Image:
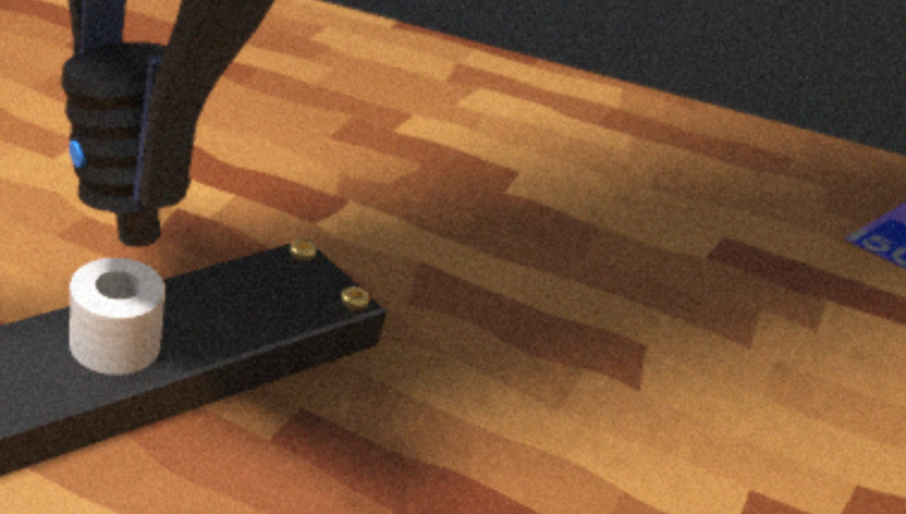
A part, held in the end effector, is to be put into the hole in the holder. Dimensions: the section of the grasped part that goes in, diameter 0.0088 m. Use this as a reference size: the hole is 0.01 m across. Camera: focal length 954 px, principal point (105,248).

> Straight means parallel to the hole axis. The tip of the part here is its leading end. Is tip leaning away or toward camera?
toward
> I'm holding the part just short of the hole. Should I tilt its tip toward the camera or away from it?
Away from the camera.
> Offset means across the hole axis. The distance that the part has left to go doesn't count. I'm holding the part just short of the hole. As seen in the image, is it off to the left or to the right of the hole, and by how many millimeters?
To the right, 3.9 mm
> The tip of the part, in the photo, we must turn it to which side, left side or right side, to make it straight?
left
